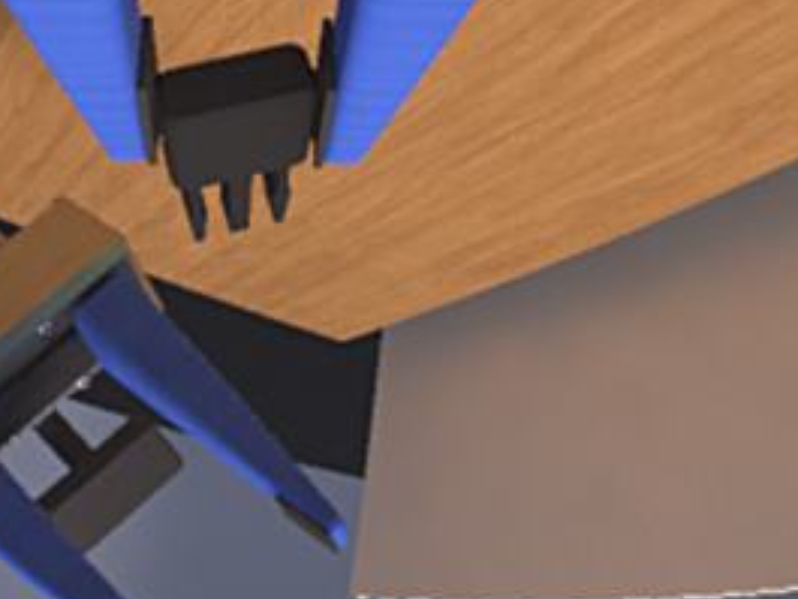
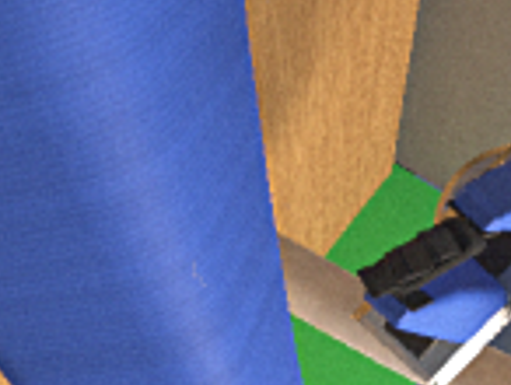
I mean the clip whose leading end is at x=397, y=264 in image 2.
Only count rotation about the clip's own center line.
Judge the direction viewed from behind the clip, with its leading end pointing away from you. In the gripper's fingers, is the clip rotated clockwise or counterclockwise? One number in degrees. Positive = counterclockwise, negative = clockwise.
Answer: 16
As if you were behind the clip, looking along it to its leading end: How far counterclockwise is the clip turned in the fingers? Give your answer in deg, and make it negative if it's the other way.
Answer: 16
